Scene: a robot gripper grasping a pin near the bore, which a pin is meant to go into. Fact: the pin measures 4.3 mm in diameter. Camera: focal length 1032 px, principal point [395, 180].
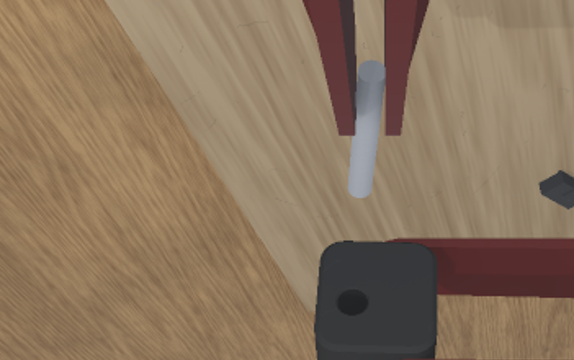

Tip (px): [359, 187]
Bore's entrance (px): [352, 300]
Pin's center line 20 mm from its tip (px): [366, 127]
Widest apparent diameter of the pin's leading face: 24 px
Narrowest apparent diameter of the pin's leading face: 21 px
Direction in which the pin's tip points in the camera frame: [-0.08, 0.50, 0.86]
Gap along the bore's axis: 28.7 mm
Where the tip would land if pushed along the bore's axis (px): [361, 276]
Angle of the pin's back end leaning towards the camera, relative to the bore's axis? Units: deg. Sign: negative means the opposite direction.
9.2
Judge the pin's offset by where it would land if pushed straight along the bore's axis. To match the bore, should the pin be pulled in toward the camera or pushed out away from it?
Pulled in
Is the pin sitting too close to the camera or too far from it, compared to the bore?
Too far
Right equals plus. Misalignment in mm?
2.0 mm
